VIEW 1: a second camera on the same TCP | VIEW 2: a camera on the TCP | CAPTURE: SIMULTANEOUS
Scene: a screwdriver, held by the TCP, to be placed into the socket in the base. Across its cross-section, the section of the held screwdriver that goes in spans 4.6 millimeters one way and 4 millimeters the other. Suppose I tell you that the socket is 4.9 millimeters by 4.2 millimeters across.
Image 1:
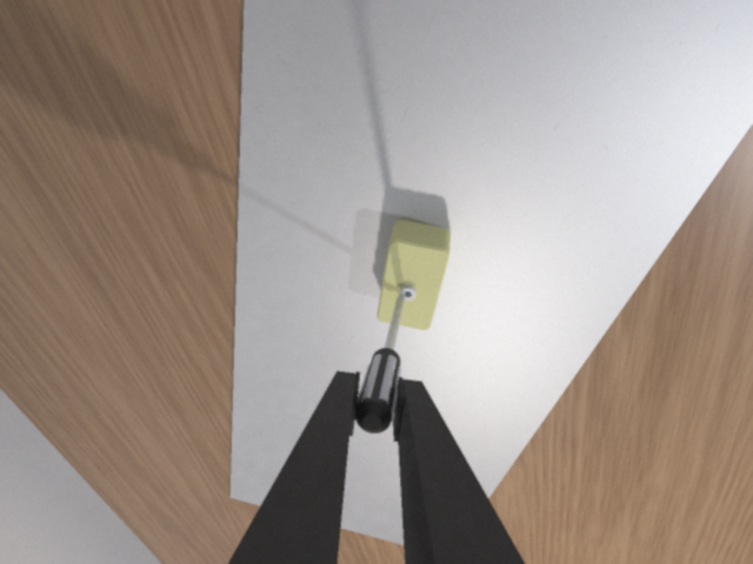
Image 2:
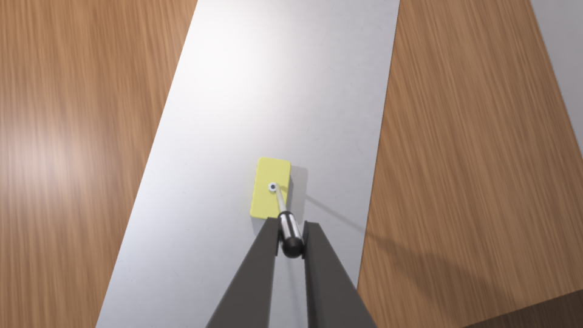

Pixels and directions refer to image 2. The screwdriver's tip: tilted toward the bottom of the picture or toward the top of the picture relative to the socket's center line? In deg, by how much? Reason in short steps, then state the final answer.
Tip at [277, 185]
50 mm back along its center line: [281, 202]
If it were straight, that would be at [284, 180]
The difference has a component of 21.5 px toward the bottom of the picture
At about 1.24 px/mm, that's 21.5 / 1.24 = 17.3 mm
Its rear end leans asin(17.3 / 50) = 20° that way, so its tip points toward the top of the picture
Answer: up, 20°

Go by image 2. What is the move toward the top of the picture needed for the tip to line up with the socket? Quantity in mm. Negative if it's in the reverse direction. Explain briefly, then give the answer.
Tip at [277, 185], socket at [273, 186]
Gap along the axis ≈ 1.8 mm
Pushed straight in, it lands at [276, 185]
Its miss has a component of 1.0 px toward the top of the picture
Scale that way ≈ 1.01 px/mm
Offset = 1.0 / 1.01 = 1.0 mm
Answer: -1.0

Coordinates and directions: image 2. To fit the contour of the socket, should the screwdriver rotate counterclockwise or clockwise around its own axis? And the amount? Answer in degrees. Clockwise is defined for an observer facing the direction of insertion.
Can't tell exactly from this view: probably between 22° clockwise and 22° counterclockwise. I'd look again from closer, or from another side.

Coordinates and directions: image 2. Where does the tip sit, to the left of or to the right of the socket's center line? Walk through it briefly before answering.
Tip at [277, 185], socket at [273, 186]
Gap along the axis ≈ 1.8 mm
Pushed straight in, it lands at [276, 185]
Its miss has a component of 3.6 px right
Scale that way ≈ 1.01 px/mm
Offset = 3.6 / 1.01 = 3.6 mm
Answer: right

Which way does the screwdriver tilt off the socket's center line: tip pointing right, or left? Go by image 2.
right

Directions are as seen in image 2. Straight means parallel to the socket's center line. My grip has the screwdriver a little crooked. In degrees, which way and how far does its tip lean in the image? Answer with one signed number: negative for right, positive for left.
-2°

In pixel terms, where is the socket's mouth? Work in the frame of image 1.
[407, 294]

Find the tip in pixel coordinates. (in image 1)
[401, 297]

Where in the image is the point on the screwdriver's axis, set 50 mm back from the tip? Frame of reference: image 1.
[393, 328]

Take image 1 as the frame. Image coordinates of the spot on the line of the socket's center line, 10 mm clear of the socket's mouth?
[405, 305]

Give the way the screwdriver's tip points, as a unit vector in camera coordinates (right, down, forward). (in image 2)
[-0.12, -0.19, 0.97]

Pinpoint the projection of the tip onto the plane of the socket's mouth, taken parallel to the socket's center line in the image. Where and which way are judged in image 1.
[401, 295]

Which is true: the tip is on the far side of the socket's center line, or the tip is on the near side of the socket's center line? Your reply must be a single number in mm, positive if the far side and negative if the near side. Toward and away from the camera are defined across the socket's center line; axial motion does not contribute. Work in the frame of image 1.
1.4

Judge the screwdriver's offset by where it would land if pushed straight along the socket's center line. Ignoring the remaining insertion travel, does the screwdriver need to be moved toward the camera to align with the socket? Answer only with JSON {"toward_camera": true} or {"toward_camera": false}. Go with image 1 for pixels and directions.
{"toward_camera": true}
